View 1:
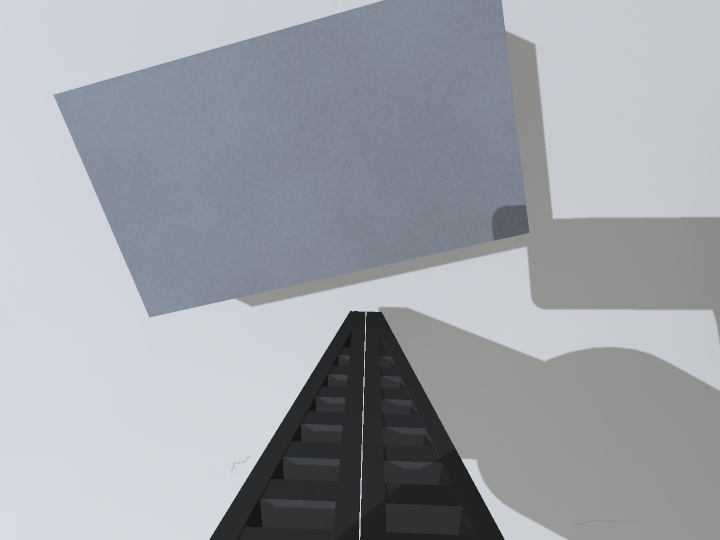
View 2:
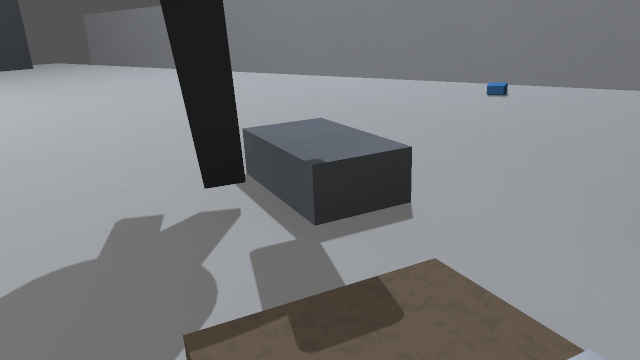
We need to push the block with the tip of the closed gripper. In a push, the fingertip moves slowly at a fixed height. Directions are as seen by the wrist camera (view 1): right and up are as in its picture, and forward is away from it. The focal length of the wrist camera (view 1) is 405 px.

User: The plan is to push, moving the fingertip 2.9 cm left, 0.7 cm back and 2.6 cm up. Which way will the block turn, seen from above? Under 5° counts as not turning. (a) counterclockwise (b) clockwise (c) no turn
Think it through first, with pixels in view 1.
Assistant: The push goes from (365, 341) to (243, 240).
In view 1, it goes mostly left.
The center of mass is at (309, 162).
The push's line passes below the center of mass.
Pushing left, below the center of mass, turns it clockwise.
Answer: b

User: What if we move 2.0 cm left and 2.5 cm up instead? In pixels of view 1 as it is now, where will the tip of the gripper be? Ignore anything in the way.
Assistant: (289, 245)
